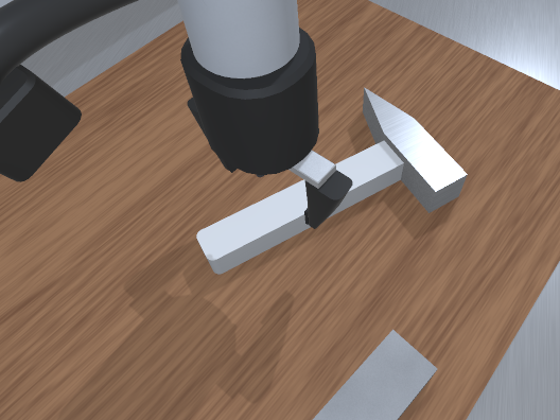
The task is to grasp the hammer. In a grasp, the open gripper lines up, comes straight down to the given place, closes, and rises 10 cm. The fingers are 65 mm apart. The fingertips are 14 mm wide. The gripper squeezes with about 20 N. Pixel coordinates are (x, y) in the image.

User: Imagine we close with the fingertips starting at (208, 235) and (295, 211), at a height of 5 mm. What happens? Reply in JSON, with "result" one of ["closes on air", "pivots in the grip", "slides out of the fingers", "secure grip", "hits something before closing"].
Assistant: {"result": "hits something before closing"}
